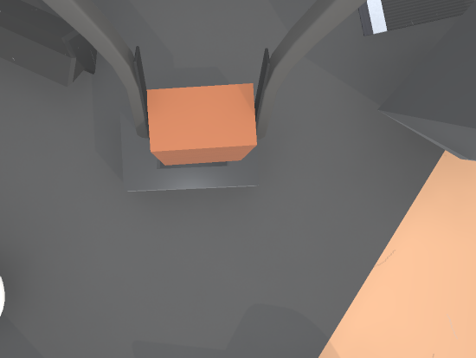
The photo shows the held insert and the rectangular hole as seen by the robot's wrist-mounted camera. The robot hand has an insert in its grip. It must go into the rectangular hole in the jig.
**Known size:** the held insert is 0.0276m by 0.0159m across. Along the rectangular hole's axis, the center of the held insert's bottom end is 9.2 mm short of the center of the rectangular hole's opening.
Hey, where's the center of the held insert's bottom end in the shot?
[201, 140]

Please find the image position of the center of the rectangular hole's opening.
[192, 145]

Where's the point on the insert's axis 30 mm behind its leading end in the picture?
[201, 121]

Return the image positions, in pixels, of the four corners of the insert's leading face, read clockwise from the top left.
[162, 121], [237, 116], [240, 160], [165, 165]

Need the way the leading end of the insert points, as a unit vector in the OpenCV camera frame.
[-0.01, -0.01, 1.00]

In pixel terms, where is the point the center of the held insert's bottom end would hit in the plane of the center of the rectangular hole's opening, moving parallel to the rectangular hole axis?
[201, 144]

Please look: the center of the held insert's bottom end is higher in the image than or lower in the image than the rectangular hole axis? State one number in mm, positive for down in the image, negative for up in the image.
-0.4

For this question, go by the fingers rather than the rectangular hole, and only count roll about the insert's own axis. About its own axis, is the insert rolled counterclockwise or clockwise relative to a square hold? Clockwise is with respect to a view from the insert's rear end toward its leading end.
counterclockwise

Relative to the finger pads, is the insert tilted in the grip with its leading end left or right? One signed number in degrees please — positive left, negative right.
0

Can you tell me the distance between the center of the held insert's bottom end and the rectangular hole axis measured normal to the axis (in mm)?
3.7 mm
